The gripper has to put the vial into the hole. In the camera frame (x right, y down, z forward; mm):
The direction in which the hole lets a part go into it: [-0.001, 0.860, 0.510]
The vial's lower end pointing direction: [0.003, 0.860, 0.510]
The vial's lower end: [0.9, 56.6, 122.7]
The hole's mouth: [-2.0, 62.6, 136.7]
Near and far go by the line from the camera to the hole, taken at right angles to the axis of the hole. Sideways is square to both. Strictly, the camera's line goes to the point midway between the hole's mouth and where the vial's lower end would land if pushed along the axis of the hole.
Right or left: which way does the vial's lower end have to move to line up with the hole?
left
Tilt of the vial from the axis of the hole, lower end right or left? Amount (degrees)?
0 degrees
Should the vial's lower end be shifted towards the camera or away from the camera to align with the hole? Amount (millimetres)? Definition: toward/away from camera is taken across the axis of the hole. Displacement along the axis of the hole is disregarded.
9.0 mm away
